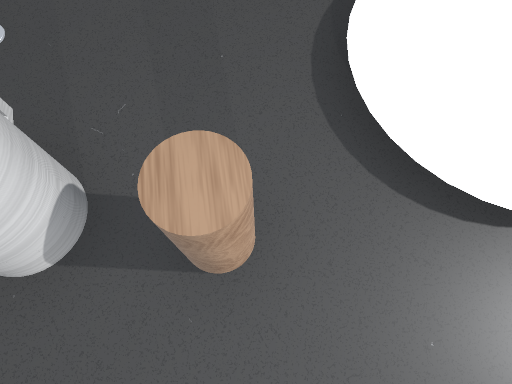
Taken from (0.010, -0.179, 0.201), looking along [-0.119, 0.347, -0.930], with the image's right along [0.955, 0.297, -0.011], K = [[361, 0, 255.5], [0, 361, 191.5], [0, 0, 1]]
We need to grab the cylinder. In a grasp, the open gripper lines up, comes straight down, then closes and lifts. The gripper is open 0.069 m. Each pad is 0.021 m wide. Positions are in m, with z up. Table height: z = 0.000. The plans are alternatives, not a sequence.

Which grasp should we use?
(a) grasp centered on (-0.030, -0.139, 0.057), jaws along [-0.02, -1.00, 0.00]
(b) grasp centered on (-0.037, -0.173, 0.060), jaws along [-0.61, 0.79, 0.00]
(a)

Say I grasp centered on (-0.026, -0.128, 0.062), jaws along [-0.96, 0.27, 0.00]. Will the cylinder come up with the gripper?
Yes

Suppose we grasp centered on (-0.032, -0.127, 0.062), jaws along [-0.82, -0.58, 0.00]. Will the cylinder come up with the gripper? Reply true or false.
true
